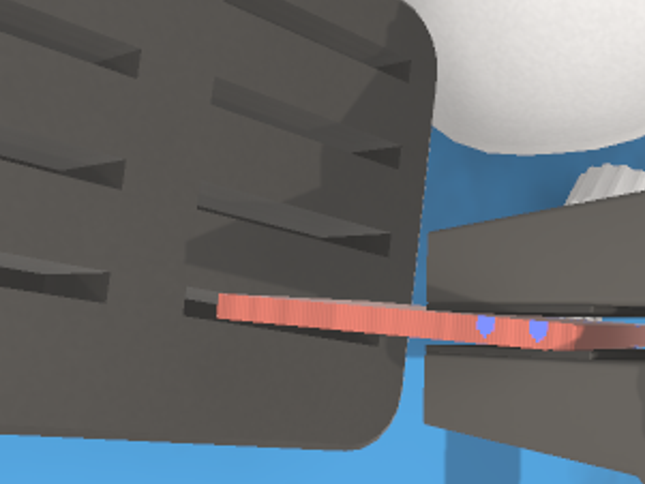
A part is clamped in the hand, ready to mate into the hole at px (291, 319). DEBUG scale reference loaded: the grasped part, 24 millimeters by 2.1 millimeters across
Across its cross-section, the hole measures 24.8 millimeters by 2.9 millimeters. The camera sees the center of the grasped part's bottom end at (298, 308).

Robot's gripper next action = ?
Tilt the part's rear end 3.8 degrees up in the image and 19.2 degrees closer to the camera, pivoting on its leading end. Twist it 6.7 degrees clockwise, as seen from its rear end. Shift the part 1.1 mm down in the image and 6.0 mm farther from the camera. Then push it straight in.
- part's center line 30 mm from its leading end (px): (597, 335)
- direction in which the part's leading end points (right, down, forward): [-0.94, -0.09, 0.33]
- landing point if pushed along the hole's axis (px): (241, 308)
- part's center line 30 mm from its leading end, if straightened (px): (539, 310)
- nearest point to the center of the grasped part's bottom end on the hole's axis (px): (348, 320)
